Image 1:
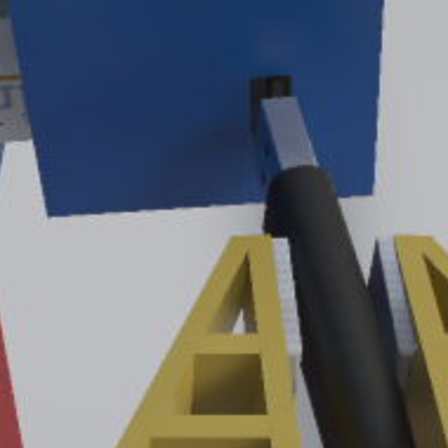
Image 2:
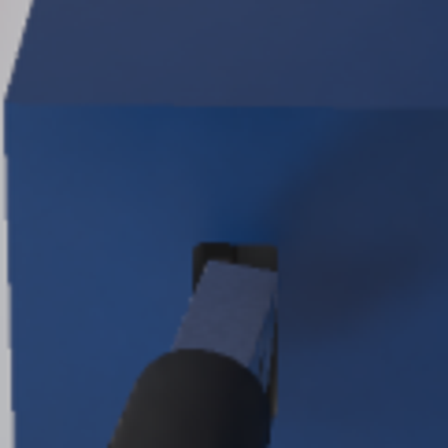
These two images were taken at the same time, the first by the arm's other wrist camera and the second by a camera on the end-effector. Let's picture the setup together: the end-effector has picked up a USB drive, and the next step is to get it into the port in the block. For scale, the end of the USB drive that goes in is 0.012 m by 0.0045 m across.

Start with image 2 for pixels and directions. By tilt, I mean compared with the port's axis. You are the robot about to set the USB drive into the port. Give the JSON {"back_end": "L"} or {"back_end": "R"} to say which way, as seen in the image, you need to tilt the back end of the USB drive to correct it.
{"back_end": "R"}
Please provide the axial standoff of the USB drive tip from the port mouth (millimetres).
2.5 mm
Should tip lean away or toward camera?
toward
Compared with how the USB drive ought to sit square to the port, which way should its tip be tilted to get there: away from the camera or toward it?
Toward it
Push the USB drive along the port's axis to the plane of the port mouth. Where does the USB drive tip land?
x=234, y=331
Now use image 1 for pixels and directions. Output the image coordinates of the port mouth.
x=271, y=115
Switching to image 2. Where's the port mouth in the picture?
x=234, y=334
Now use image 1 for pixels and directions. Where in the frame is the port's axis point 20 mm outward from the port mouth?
x=285, y=223
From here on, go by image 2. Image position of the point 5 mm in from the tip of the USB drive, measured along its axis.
x=218, y=400
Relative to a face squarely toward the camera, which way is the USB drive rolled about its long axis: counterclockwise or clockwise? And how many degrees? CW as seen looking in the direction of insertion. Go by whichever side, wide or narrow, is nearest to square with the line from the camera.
counterclockwise, 11°
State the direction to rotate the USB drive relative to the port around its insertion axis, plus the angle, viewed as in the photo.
counterclockwise, 5°
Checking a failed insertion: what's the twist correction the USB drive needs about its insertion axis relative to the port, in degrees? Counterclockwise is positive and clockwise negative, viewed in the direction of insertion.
5°
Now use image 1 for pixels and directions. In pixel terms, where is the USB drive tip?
x=272, y=129
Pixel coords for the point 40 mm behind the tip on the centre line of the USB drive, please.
x=354, y=398
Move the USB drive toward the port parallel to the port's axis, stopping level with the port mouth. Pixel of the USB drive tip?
x=271, y=116
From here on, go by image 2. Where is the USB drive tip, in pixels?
x=233, y=357
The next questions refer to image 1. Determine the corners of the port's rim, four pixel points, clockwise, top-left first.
x=249, y=77, x=291, y=74, x=291, y=150, x=252, y=153
